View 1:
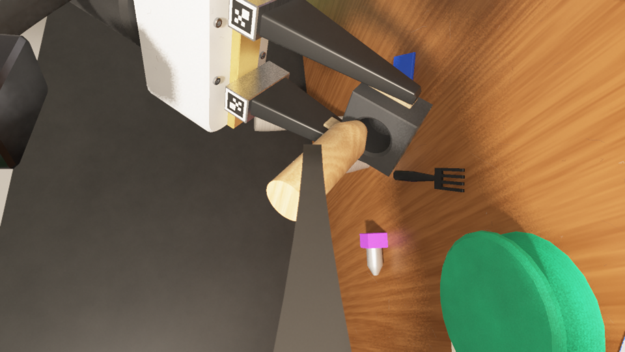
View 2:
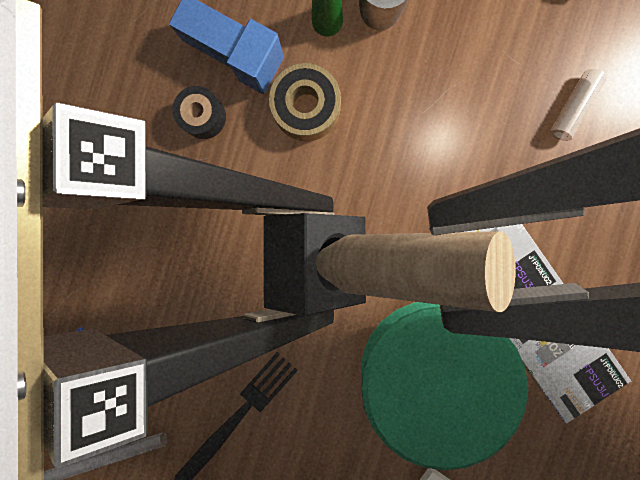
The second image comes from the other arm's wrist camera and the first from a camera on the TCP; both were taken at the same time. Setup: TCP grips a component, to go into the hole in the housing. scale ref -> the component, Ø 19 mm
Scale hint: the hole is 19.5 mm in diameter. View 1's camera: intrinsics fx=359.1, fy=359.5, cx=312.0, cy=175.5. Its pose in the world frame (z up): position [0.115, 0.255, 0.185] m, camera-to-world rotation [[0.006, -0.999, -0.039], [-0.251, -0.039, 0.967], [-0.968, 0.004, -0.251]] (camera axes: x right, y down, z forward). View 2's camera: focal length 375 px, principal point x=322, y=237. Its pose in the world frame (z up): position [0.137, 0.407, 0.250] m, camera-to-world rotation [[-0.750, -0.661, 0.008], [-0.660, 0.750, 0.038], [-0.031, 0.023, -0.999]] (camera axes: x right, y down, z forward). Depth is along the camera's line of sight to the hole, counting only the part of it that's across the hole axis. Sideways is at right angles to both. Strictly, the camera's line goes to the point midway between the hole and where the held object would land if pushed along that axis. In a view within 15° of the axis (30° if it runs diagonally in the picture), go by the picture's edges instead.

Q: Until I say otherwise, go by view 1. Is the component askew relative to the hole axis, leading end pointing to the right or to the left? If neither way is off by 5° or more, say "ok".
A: ok
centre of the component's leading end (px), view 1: x=357, y=129
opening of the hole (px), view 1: x=370, y=137
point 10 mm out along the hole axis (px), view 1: x=361, y=148
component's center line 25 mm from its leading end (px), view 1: x=331, y=156
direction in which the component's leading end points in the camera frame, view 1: [0.54, -0.55, 0.64]
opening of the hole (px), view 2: x=338, y=264
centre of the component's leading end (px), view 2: x=326, y=262
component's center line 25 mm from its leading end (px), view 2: x=385, y=265
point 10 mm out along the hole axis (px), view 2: x=360, y=265
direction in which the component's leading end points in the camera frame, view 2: [-0.70, 0.01, 0.71]
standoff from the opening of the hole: 0.5 mm
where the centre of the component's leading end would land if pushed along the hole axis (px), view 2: x=325, y=262
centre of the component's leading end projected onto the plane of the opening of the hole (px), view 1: x=358, y=129

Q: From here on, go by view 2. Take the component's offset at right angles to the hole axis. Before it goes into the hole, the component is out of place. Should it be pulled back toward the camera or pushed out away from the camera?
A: Pushed out

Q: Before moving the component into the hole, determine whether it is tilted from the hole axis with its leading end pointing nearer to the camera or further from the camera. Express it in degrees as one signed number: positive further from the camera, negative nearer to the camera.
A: +2

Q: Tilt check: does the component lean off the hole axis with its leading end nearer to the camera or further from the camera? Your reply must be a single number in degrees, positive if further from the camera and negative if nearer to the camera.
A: +2
